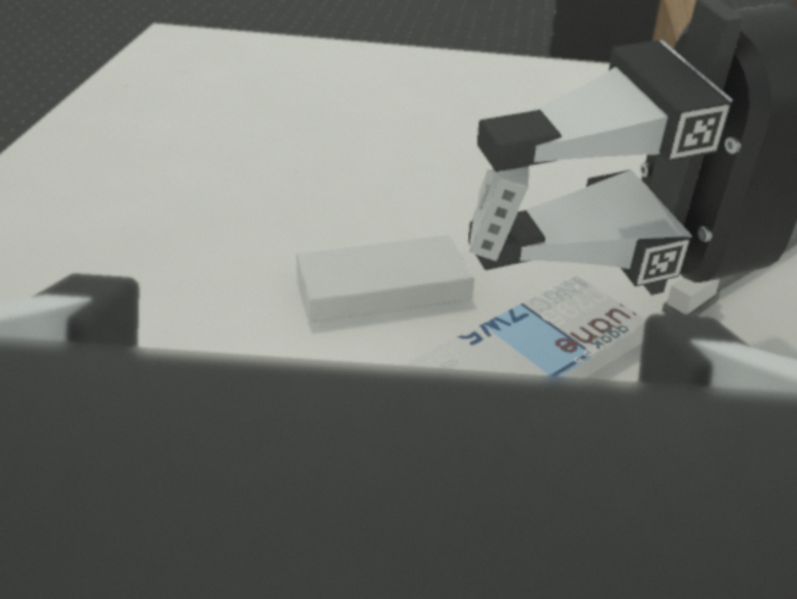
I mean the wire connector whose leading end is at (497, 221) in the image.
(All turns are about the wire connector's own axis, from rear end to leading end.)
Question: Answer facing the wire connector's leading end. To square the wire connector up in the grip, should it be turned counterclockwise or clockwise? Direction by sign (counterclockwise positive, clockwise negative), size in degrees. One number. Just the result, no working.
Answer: 14
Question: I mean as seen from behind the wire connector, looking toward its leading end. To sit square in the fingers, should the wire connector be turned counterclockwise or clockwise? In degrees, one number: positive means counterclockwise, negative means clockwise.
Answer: -14
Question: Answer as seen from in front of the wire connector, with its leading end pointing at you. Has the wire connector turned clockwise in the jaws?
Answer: yes
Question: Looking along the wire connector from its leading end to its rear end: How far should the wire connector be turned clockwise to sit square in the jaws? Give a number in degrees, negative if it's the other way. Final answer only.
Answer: -14
